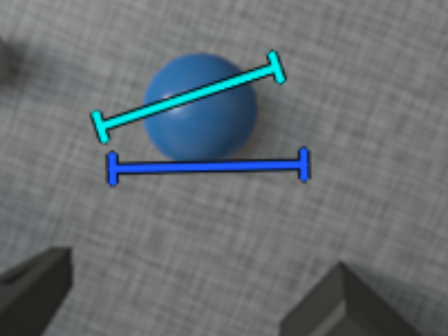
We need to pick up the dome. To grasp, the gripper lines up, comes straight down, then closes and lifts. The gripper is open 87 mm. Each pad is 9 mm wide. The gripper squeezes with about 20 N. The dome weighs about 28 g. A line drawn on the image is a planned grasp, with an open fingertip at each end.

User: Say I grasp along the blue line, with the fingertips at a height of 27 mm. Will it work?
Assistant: No
